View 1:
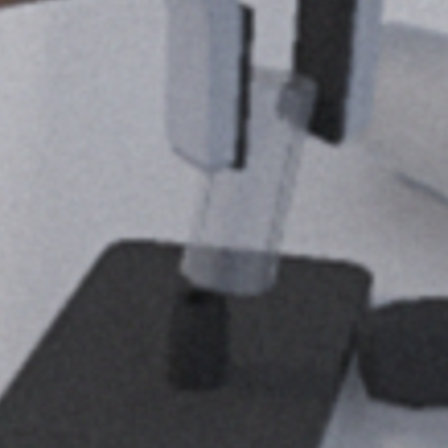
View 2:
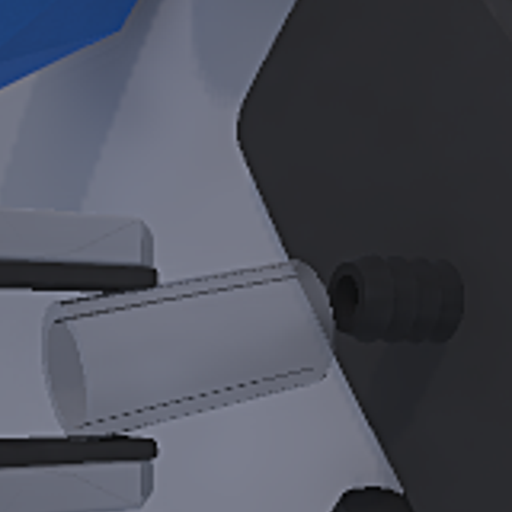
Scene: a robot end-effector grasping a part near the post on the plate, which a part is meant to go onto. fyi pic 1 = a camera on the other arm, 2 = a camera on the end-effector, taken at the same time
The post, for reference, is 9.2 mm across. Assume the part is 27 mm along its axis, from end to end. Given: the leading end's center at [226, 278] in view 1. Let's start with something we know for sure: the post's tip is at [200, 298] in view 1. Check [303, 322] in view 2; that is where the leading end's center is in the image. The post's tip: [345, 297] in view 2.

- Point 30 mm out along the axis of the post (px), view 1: [207, 82]
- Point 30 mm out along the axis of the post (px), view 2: [75, 285]
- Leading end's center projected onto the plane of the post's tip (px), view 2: [331, 323]
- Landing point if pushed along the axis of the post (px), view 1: [225, 301]
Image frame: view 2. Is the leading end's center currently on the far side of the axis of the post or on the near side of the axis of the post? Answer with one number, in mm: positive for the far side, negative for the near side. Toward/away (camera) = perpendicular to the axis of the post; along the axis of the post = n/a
3
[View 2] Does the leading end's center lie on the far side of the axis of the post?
Yes
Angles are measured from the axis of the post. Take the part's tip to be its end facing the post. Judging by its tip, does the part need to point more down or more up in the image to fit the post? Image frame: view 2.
down
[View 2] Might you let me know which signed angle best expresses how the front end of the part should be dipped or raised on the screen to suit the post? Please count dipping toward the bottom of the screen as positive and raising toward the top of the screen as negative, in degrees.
+11°
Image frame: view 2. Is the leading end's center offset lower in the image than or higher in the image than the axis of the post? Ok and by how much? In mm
Lower, 3 mm
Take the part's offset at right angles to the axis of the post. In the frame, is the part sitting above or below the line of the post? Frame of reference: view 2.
Below
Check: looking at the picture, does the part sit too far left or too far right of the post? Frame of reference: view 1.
Too far right
